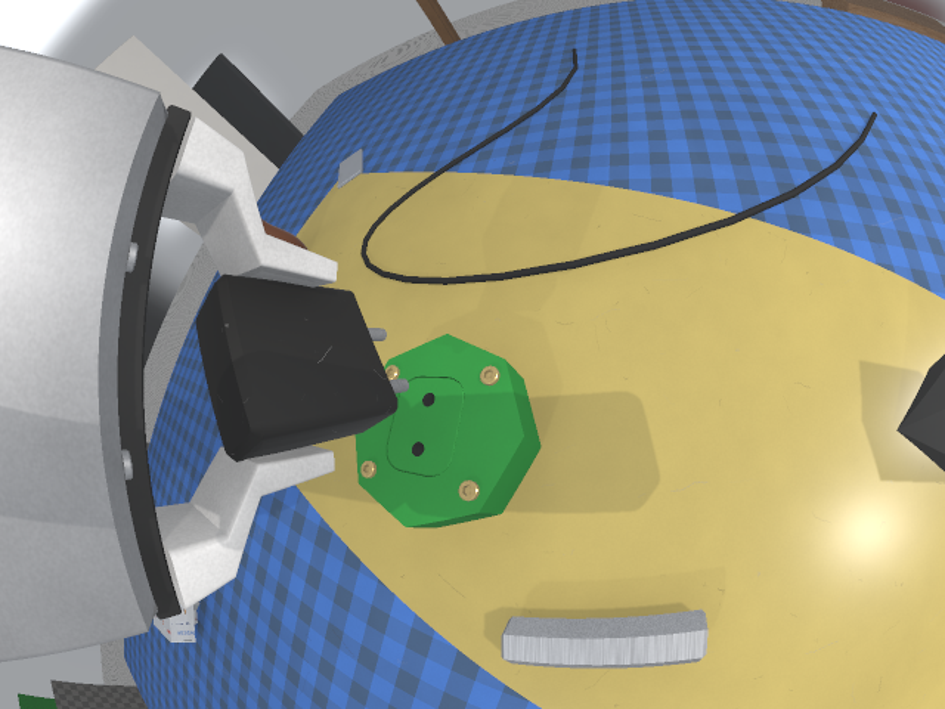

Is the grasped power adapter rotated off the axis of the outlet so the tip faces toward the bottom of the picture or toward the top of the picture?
Up
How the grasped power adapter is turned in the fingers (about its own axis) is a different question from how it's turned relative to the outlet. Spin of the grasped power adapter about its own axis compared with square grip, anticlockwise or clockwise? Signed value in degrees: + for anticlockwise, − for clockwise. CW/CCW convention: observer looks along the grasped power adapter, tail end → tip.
29
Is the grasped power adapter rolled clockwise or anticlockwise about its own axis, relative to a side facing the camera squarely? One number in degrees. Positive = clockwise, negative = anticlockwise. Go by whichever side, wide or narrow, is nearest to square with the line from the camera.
-27
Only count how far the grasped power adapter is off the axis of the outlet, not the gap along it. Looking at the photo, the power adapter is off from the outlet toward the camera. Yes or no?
No
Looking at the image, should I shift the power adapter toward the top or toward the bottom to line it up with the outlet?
Shift it toward the bottom of the image.
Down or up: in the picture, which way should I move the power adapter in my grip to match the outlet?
down
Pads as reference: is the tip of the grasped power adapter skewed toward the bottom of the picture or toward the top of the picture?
Up
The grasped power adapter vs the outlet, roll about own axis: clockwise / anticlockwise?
Anticlockwise
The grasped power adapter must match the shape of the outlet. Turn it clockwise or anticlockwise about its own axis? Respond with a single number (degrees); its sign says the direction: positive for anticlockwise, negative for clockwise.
-29
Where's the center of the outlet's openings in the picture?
(423, 424)
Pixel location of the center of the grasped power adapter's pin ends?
(393, 359)
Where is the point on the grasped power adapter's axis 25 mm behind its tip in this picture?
(336, 362)
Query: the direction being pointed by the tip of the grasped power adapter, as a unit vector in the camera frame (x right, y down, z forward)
[0.48, -0.02, 0.88]
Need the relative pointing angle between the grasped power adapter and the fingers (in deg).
3
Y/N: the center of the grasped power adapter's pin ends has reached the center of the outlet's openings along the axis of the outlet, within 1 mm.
No
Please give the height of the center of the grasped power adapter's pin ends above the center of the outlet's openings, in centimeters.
2.38
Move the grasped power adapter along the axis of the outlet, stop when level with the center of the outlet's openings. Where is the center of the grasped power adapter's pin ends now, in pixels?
(430, 383)
